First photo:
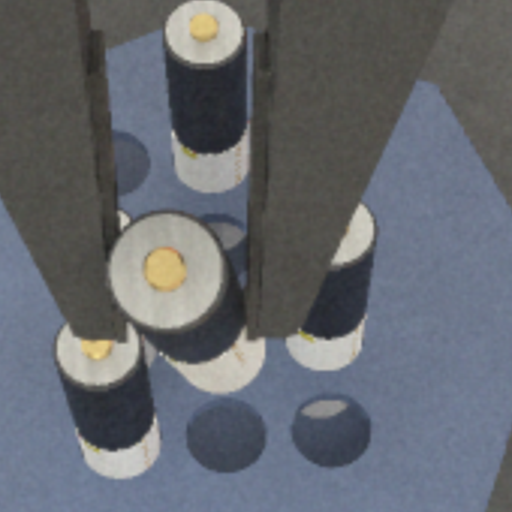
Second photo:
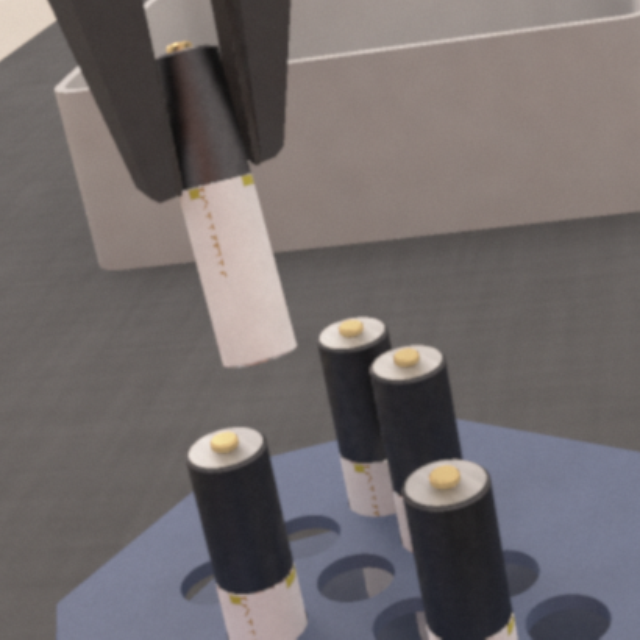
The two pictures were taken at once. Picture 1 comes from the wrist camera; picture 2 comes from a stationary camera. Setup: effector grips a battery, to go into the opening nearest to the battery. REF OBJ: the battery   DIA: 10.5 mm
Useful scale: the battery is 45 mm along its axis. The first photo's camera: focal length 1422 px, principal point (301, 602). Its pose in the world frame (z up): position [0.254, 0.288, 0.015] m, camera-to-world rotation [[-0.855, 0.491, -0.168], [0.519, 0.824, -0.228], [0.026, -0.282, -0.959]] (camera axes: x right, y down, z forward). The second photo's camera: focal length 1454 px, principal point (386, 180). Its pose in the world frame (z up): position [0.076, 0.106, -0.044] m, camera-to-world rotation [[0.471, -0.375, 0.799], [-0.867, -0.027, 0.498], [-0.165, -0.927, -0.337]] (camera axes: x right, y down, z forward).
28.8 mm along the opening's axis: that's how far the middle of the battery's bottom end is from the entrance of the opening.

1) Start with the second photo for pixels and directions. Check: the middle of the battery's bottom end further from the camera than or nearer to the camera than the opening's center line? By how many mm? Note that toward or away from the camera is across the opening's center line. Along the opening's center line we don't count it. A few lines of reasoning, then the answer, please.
The second photo: tip at (260, 358), opening at (303, 536)
The first photo: tip at (220, 347), opening at (226, 435)
Let g be the gap along the axis, d the offset away from the second photo's camera, and s the offset to the right in the second photo
s ≈ -0.5 mm
In the second photo it looks 25.0 mm out along the axis: 0.84 g + 0.54 d = 25.0
In the first photo it looks 10.0 mm out along the axis: 0.39 g - 0.84 d + 0.38 s = 10.0
Solving: g = 28.9 mm, d = 1.3 mm
Answer: Further, 1.3 mm

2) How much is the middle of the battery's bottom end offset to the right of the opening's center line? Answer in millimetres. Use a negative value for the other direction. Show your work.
Tip at (260, 358), opening at (303, 536)
Gap along the axis ≈ 28.8 mm
Pushed straight in, it lands at (299, 532)
Its miss has a component of 3.6 px to the left
Scale that way ≈ 6.89 px/mm
Offset = 3.6 / 6.89 = 0.5 mm
Answer: -0.5

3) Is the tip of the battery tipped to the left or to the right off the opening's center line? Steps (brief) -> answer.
Tip at (260, 358)
30 mm back along its center line: (206, 150)
If it were straight, that would be at (217, 158)
The difference has a component of 9.0 px to the left
At about 7.4 px/mm, that's 9.0 / 7.4 = 1.2 mm
Its top leans asin(1.2 / 30) = 2° that way, so its tip points to the right
Answer: Right

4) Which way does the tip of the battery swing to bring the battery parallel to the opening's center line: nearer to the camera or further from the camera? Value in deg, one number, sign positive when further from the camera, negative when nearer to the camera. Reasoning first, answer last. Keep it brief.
If it were straight, the battery would be seen about 64° from end-on
It's seen about 83° from end-on
Its top leans 83 - 64 = 19° further from the camera, so its tip points nearer to the camera
Answer: 19

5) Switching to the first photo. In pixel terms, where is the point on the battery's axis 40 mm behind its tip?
(172, 280)

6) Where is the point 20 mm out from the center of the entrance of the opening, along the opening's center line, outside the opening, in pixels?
(222, 369)

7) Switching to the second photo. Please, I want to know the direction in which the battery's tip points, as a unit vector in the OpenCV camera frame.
[0.25, 0.97, 0.03]

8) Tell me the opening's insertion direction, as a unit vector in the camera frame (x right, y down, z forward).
[0.17, 0.93, 0.34]

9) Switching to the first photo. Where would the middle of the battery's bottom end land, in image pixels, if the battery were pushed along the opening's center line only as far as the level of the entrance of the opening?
(226, 445)
